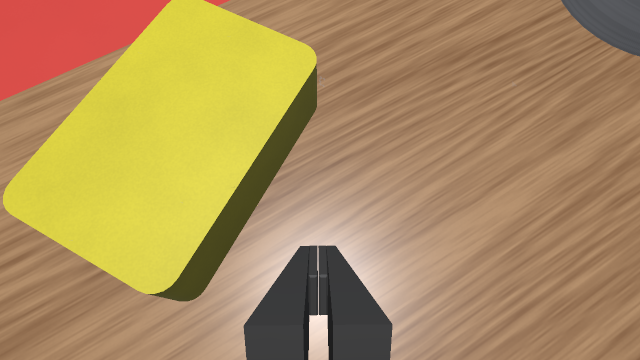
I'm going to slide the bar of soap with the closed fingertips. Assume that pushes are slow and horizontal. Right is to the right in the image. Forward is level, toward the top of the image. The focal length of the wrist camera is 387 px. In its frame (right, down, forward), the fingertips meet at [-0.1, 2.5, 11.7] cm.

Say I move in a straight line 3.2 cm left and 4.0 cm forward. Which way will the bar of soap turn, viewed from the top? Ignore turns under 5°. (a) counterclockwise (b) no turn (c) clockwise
a

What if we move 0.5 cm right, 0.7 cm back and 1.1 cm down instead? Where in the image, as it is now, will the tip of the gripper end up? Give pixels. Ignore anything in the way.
[334, 289]

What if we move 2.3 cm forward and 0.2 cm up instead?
[318, 188]
